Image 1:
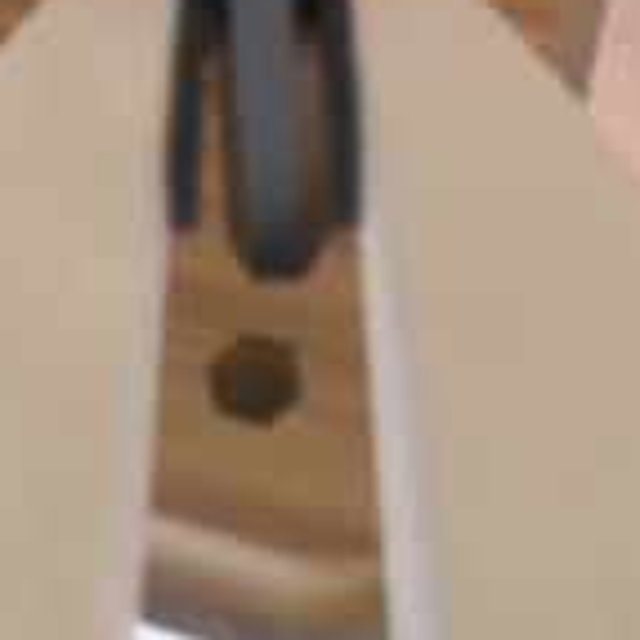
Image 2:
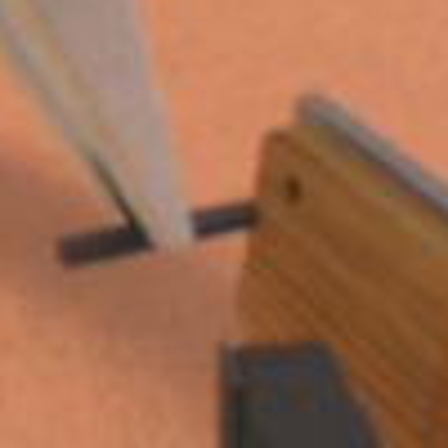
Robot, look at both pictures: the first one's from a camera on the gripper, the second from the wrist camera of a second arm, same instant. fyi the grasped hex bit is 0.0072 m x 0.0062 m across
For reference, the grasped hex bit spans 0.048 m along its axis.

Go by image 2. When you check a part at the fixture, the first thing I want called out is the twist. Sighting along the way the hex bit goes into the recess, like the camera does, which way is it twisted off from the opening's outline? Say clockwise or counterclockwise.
counterclockwise
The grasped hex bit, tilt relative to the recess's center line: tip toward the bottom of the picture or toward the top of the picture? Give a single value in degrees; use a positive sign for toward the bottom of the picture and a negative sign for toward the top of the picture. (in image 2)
-1
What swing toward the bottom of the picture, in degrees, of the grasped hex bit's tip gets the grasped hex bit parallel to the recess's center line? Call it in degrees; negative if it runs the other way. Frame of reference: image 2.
1
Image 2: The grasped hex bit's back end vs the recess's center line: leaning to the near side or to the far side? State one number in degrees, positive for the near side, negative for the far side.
1
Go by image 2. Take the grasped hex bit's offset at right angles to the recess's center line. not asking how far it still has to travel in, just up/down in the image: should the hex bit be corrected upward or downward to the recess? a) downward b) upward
b
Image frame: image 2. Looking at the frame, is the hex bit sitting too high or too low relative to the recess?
Too low
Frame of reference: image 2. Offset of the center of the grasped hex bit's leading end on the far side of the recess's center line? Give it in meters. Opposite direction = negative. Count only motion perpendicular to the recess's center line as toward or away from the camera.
0.0030
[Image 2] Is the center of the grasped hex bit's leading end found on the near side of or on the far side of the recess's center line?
far side
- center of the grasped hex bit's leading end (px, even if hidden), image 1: (278, 247)
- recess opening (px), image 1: (255, 379)
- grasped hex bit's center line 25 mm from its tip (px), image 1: (264, 10)
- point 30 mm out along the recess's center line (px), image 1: (245, 113)
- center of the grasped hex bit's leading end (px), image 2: (253, 212)
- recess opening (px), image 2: (292, 188)
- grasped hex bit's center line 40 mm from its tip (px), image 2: (94, 246)
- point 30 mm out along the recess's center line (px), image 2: (177, 210)
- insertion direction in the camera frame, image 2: [0.90, -0.19, 0.39]
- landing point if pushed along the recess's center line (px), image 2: (289, 205)
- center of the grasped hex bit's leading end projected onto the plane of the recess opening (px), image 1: (280, 324)
